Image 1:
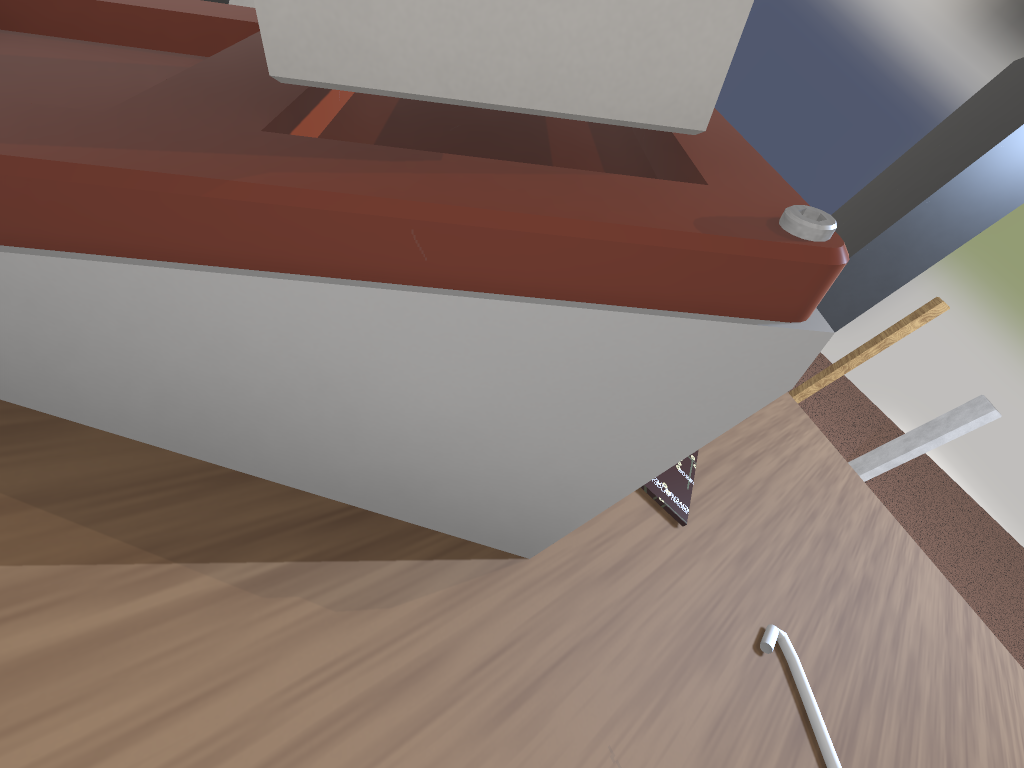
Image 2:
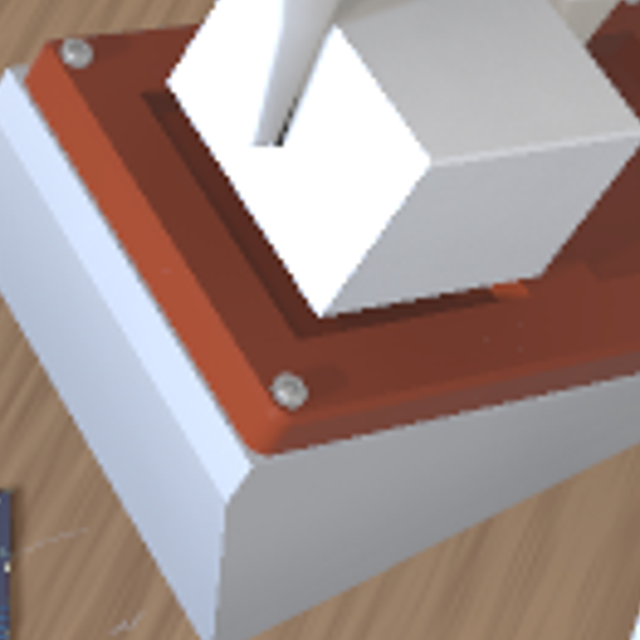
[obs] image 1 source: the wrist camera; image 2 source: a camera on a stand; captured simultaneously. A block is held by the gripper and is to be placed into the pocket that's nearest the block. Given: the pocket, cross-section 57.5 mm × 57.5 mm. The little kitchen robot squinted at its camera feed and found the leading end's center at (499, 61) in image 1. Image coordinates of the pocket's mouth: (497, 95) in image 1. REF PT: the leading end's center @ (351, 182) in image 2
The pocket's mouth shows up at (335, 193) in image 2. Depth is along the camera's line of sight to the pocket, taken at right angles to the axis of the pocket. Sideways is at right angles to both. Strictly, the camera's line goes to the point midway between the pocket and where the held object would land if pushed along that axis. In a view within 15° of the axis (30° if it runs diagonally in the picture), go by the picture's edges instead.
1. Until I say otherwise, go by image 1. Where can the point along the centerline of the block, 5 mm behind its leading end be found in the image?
(502, 23)
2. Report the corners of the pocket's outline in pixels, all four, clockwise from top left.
(260, 131), (362, 37), (632, 74), (708, 185)
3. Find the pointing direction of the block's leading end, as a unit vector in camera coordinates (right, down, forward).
[-0.11, 0.70, 0.70]
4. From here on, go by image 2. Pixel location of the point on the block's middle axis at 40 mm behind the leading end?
(455, 33)
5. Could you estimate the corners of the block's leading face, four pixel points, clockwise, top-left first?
(171, 88), (381, 63), (530, 275), (318, 315)
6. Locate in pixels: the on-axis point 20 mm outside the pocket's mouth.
(385, 121)
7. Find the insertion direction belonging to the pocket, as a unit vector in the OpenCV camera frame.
[-0.40, 0.73, 0.56]
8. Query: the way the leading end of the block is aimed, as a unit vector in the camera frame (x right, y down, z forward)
[-0.40, 0.73, 0.56]
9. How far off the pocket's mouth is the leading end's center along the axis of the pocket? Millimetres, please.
4.7 mm
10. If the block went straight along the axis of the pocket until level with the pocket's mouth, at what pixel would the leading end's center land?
(339, 198)
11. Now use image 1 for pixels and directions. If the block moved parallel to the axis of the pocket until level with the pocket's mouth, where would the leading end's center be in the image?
(496, 92)
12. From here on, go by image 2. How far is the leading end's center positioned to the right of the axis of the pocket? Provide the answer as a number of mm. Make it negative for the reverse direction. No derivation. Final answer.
1.2
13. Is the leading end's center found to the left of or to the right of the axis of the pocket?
Right
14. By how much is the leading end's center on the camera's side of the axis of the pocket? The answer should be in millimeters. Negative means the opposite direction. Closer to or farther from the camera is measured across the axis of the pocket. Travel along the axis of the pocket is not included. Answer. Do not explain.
0.4
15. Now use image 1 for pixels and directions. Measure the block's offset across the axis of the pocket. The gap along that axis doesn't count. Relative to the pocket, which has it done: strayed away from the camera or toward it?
away
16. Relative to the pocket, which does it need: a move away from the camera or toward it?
toward
